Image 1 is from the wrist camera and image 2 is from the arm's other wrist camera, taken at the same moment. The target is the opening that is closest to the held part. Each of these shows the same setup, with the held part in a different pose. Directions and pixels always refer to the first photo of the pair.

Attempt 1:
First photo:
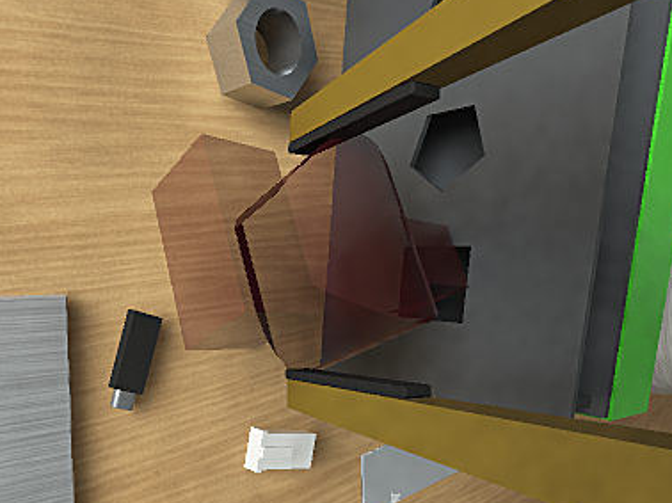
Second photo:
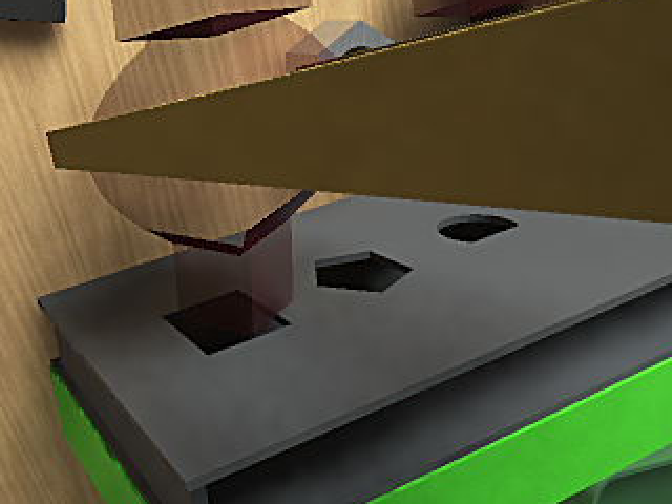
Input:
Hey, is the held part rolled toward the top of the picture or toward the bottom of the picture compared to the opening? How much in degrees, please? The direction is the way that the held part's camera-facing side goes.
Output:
28 degrees up

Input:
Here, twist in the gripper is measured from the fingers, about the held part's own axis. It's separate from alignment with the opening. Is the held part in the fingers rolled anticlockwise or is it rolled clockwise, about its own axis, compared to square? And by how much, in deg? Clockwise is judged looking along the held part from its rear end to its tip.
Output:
22 degrees anticlockwise

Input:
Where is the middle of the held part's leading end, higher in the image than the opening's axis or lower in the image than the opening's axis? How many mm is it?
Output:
3.4 mm higher

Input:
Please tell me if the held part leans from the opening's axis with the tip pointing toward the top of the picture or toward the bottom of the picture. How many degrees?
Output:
2 degrees down

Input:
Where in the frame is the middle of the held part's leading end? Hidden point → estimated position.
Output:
(430, 271)

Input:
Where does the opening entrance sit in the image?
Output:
(432, 283)

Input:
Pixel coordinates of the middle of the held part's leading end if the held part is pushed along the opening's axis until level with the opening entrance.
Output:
(433, 271)

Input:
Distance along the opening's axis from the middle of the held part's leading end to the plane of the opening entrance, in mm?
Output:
1.2 mm

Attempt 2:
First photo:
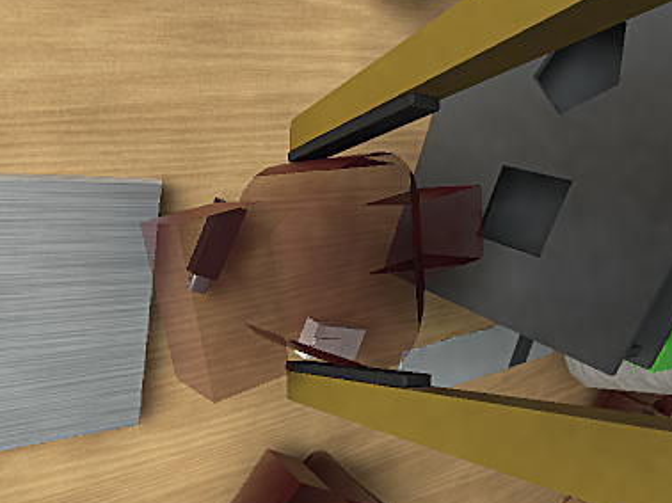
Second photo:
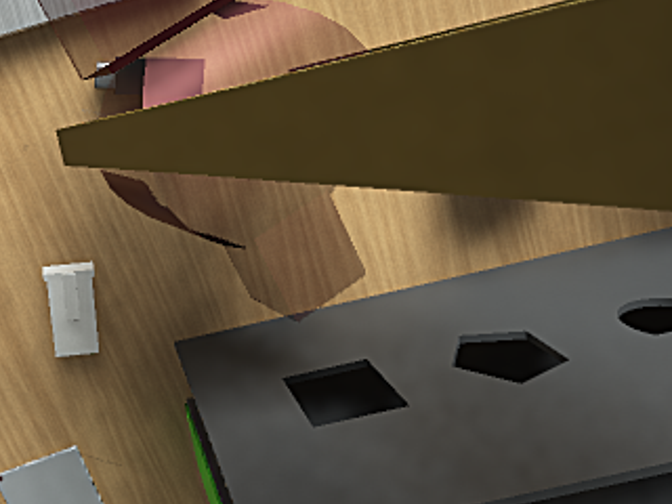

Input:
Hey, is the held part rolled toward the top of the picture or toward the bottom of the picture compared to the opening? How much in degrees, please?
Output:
15 degrees up

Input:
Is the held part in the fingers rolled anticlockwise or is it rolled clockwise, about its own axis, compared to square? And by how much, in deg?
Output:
10 degrees clockwise

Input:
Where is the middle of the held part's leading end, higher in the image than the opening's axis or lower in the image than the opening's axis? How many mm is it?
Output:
3.9 mm lower

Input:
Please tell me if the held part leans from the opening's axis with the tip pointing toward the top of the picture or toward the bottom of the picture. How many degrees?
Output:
15 degrees up

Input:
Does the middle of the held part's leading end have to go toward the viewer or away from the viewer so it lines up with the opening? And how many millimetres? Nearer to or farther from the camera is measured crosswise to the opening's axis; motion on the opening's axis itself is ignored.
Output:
1.1 mm toward

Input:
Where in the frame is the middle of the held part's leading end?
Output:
(453, 221)

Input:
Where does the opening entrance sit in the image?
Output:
(520, 210)

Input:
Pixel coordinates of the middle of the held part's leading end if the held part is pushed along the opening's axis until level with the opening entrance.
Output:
(513, 224)

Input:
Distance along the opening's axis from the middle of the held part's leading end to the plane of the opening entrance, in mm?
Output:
26.4 mm

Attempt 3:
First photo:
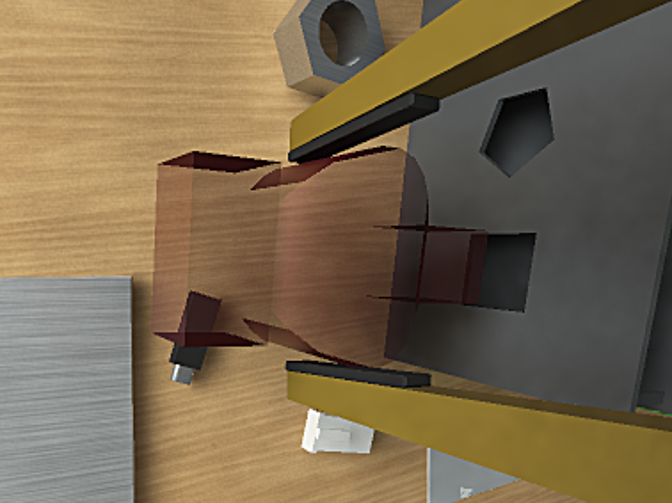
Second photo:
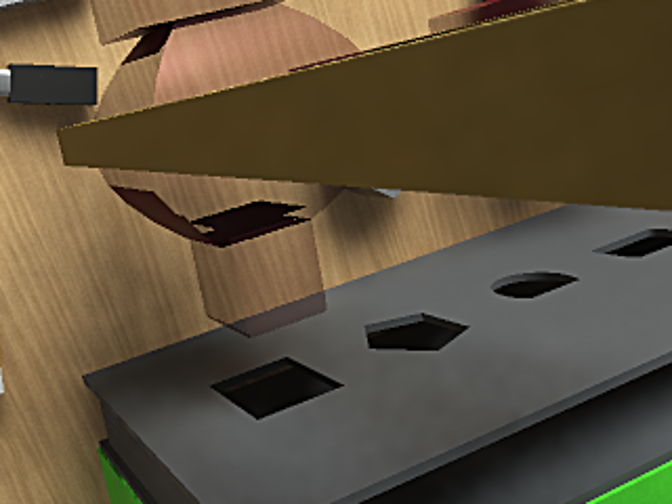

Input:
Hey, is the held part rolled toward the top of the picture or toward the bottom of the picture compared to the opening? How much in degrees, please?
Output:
0 degrees

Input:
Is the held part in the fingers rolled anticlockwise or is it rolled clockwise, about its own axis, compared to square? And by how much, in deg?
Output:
7 degrees clockwise

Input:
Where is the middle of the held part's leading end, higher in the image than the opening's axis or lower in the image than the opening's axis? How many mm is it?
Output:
0.8 mm higher

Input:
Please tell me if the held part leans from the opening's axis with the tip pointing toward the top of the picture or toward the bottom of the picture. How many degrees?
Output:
0 degrees

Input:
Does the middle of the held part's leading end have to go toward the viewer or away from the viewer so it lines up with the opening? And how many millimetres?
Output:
0.8 mm away

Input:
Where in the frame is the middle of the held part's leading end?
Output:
(455, 266)

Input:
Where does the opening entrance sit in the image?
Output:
(496, 271)

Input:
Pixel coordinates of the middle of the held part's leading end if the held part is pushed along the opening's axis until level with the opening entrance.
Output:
(499, 268)

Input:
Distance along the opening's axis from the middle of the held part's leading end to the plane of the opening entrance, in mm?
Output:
16.2 mm

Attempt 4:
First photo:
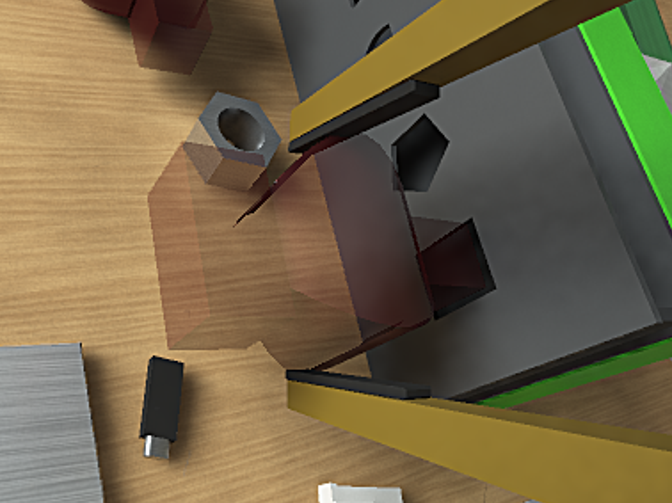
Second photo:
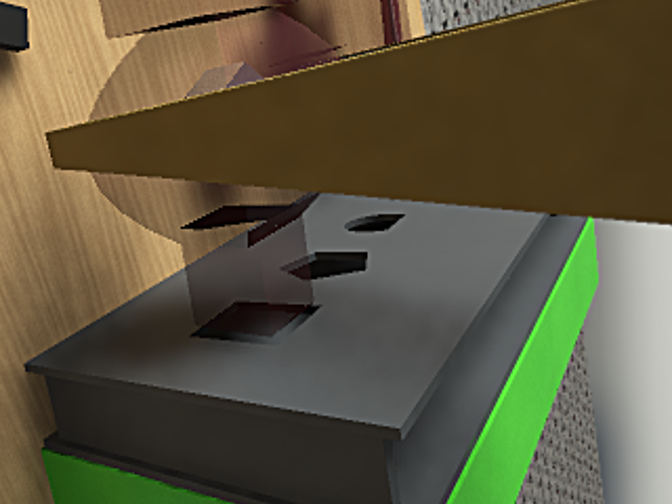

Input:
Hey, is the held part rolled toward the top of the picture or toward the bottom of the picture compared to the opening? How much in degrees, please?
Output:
2 degrees down

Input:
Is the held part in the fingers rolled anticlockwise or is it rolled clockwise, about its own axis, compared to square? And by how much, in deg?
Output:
21 degrees anticlockwise

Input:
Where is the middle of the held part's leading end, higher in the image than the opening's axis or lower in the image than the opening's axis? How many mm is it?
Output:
0.1 mm higher

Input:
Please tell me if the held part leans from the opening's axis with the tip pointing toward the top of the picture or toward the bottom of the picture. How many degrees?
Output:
1 degree down

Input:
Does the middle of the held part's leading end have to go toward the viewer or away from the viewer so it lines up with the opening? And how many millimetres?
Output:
0.1 mm away

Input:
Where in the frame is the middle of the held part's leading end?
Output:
(449, 270)

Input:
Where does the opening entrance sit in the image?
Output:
(452, 271)

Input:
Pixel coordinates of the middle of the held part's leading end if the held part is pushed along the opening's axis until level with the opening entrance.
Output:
(453, 270)

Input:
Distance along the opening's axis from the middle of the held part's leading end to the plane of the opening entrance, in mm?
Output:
1.2 mm

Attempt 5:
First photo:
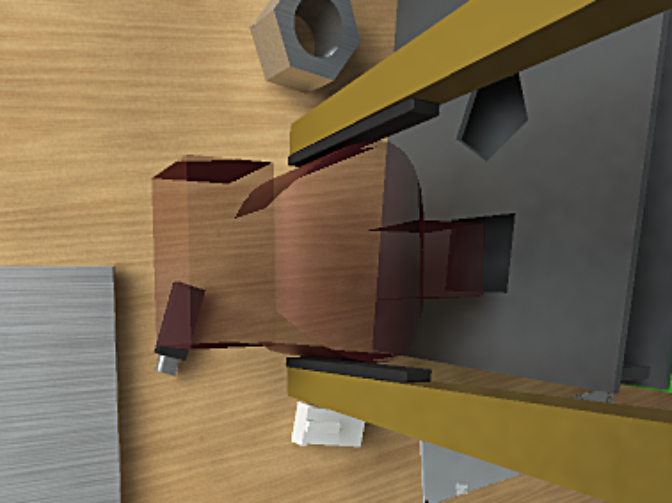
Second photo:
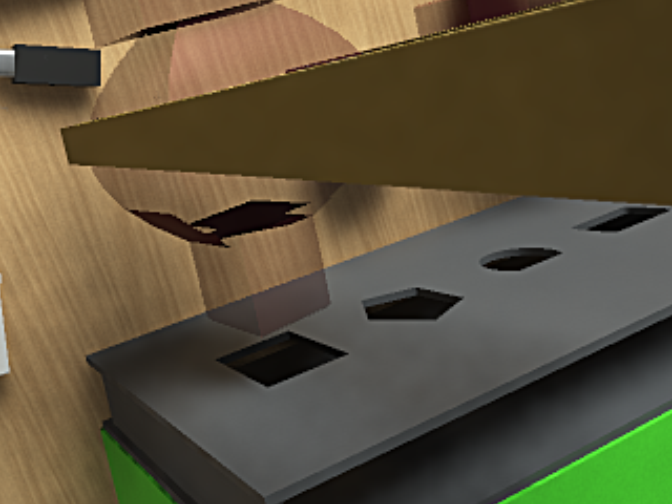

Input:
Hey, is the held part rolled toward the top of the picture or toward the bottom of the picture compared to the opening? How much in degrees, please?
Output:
4 degrees up

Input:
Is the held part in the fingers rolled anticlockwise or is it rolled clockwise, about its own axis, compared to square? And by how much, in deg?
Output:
0 degrees

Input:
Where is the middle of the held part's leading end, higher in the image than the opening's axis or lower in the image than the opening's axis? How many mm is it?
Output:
2.6 mm lower

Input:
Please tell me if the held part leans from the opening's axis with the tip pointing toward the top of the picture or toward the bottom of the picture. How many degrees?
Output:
1 degree up

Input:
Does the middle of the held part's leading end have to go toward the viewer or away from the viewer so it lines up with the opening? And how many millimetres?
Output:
3.9 mm away

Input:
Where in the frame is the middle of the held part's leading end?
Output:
(455, 263)

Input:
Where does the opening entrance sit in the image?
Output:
(477, 254)

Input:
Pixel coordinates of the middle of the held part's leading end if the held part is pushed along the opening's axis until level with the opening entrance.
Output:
(488, 264)

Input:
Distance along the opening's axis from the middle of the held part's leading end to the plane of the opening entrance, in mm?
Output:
11.9 mm

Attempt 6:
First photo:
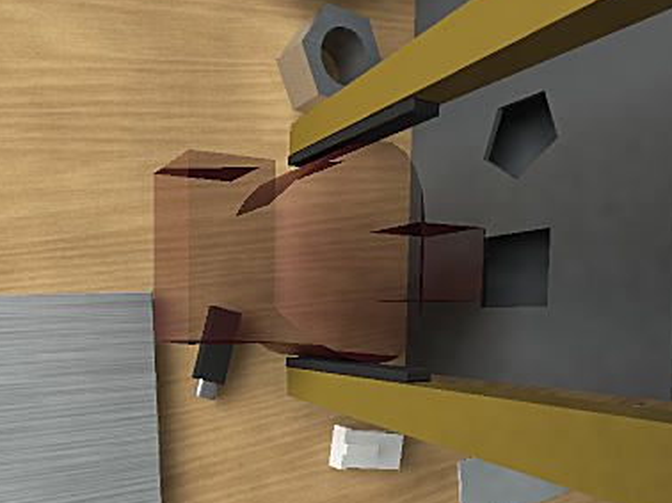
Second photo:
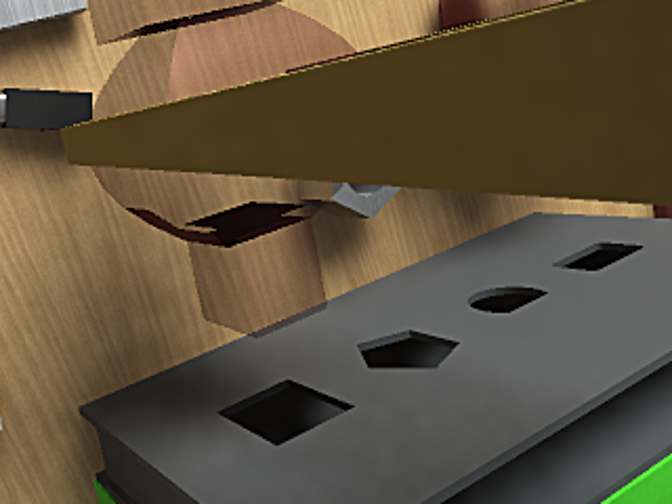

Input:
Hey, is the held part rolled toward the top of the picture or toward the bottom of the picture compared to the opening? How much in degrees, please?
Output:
0 degrees

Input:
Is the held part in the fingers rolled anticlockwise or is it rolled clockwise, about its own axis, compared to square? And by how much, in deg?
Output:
0 degrees

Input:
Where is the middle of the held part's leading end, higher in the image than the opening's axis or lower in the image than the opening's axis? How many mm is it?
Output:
0.0 mm

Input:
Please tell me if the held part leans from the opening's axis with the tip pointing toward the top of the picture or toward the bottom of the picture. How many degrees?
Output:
0 degrees

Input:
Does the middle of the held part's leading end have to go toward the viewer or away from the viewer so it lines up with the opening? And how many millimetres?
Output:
0.0 mm

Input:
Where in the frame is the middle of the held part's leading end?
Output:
(455, 267)

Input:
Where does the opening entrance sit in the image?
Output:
(513, 270)

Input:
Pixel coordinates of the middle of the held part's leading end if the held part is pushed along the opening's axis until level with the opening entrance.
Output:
(513, 270)

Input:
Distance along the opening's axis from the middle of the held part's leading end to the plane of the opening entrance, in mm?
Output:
21.6 mm
